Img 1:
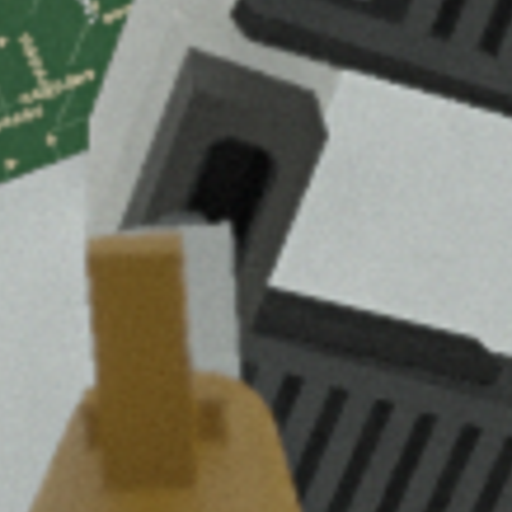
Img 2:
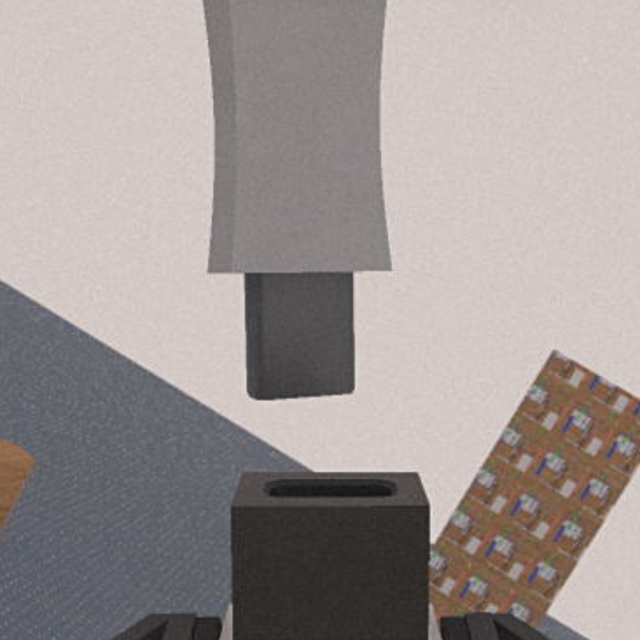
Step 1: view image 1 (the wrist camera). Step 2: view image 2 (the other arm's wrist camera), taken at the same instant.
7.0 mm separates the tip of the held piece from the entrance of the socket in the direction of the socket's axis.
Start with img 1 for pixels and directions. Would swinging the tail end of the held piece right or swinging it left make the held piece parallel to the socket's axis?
right
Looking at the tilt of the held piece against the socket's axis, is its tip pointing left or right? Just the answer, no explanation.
right
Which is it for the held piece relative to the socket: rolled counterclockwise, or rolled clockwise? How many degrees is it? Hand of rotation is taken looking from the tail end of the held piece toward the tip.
counterclockwise, 24 deg
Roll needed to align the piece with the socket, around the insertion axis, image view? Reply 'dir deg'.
cw 24
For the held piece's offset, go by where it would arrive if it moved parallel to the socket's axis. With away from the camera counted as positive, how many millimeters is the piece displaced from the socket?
1.3 mm
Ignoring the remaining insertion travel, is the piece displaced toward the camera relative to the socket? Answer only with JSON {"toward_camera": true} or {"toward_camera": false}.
{"toward_camera": false}
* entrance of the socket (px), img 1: (219, 217)
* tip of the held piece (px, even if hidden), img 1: (185, 278)
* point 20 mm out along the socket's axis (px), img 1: (234, 332)
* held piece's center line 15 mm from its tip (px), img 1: (180, 371)
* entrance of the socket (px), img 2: (330, 487)
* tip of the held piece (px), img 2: (301, 395)
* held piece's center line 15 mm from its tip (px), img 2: (298, 202)
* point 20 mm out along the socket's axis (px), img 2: (330, 228)
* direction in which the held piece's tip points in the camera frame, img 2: [0.01, 1.00, 0.09]
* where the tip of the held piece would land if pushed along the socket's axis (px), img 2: (302, 481)
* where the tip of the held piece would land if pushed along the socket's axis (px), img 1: (182, 240)
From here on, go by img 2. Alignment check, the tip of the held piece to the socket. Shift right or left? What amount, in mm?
right, 2.2 mm
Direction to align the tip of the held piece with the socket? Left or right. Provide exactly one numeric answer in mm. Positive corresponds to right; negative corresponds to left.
2.2
